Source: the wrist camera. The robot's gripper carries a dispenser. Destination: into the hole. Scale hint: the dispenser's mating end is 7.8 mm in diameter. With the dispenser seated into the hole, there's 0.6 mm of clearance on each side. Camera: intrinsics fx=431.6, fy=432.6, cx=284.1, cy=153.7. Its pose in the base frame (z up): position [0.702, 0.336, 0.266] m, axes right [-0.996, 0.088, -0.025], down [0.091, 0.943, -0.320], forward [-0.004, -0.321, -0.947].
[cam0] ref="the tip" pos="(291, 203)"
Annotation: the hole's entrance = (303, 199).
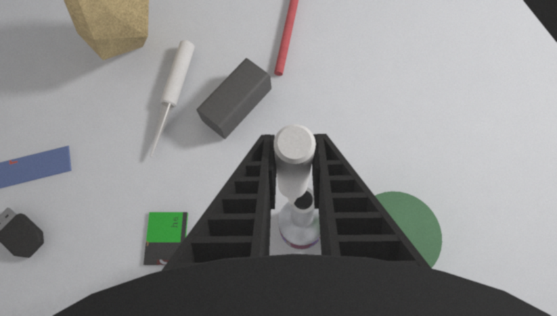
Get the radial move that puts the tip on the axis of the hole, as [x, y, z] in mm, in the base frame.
[-5.1, -1.1, 0.0]
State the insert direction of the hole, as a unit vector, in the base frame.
[0.00, 0.00, -1.00]
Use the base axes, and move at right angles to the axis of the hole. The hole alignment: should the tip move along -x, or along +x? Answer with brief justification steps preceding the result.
Move right ≈ 5.0 mm, along [-1.00, 0.09, 0.00]
Move toward the bottom of the picture ≈ -1.6 mm, along [0.09, 1.00, 0.00]
x: 5.0 × -1.0 + -1.6 × 0.09 = -5.1 mm
So: -x
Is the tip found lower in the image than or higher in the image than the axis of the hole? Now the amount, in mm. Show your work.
Tip at (291, 203), hole at (303, 199)
Gap along the axis ≈ 0.2 mm
Pushed straight in, it lands at (291, 203)
Its miss has a component of 3.5 px toward the bottom of the picture
Scale that way ≈ 2.23 px/mm
Offset = 3.5 / 2.23 = 1.6 mm
So: lower, 1.6 mm
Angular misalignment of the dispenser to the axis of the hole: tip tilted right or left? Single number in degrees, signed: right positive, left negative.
-1
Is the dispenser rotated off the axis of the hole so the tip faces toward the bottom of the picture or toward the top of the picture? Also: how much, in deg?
up, 2°
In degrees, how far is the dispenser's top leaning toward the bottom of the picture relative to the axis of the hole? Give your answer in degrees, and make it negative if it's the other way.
2
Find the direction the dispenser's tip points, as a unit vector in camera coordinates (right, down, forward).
[0.01, 0.29, 0.96]
